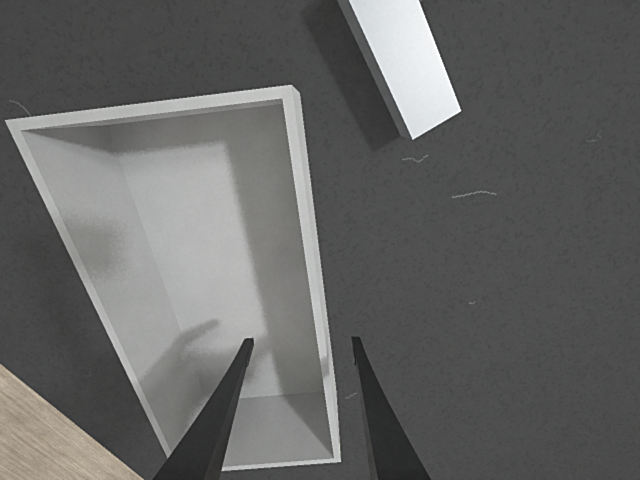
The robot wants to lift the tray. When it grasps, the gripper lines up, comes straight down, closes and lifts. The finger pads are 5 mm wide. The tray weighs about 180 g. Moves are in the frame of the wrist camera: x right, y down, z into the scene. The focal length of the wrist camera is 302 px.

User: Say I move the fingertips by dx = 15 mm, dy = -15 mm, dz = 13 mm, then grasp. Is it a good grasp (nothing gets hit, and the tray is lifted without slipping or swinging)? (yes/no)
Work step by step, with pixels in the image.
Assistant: Open fingertips: [283, 307] and [374, 306]
Their height above the table: 31 mm
Way in: clear.
The fingers overlap it by 23 mm from their tips.
Width at the pads: 4 mm
Once gripped, the pads press on it about 5° from head-on.
Weight: about 180 g
Center of mass: [234, 297], 52 mm horizontally from the middle of where it's gripped
The pads can hold that.
Answer: yes
